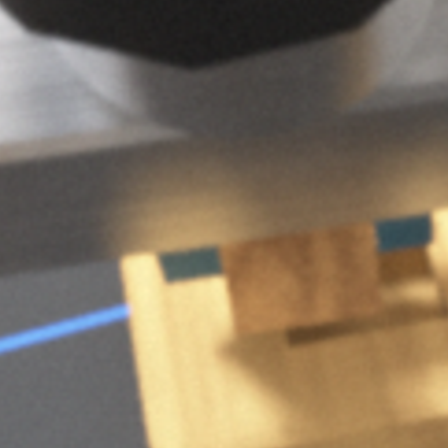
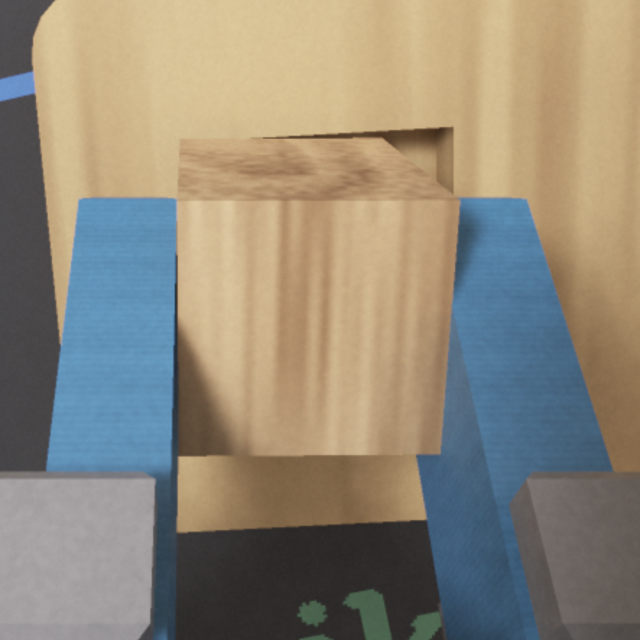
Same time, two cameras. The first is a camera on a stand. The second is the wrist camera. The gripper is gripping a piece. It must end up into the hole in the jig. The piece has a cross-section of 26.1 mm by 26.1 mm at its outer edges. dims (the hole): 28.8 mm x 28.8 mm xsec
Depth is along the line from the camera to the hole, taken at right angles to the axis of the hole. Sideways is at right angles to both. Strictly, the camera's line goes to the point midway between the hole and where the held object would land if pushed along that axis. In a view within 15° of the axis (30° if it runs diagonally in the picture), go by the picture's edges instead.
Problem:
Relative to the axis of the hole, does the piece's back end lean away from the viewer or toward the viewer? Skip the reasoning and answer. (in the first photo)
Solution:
toward
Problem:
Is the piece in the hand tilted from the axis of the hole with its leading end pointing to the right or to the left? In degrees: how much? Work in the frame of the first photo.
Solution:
0.8 deg left
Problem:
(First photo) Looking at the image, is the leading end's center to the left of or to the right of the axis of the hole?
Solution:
left
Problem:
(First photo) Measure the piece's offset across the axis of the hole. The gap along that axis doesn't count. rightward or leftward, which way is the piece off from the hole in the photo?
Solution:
leftward
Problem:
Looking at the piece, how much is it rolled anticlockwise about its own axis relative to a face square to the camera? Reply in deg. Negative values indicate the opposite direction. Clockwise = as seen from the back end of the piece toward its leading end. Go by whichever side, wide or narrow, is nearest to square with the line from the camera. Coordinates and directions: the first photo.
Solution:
-0.7
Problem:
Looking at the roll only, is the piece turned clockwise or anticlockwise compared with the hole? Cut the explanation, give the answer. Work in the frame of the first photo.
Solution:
clockwise
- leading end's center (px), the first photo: (304, 282)
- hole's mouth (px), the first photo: (359, 288)
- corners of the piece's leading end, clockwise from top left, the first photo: (226, 252), (370, 232), (384, 314), (234, 335)
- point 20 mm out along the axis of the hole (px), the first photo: (343, 194)
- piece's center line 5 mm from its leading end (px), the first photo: (300, 260)
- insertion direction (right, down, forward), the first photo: [0.02, 0.81, 0.58]
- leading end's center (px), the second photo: (279, 235)
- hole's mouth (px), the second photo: (346, 238)
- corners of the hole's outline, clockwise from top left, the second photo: (234, 139), (453, 126), (452, 333), (245, 344)
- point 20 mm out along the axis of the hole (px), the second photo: (375, 283)
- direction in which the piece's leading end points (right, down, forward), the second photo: [-0.01, -0.25, 0.97]
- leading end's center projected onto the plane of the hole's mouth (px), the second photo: (277, 231)
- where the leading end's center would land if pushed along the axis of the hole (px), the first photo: (306, 293)
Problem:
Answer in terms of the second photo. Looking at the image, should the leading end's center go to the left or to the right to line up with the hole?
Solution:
right
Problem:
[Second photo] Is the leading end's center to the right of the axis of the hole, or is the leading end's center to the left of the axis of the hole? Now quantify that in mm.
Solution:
7.9 mm left
